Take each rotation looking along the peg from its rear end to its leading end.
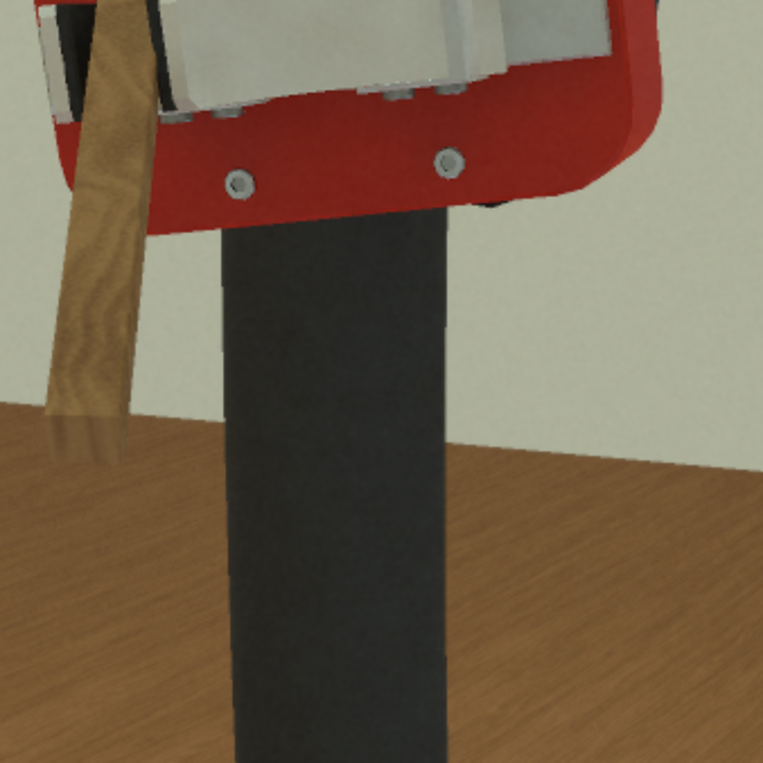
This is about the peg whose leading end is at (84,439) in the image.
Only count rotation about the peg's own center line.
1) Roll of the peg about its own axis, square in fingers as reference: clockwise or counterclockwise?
Counterclockwise
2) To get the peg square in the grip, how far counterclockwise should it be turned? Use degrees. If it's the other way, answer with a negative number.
-15.5
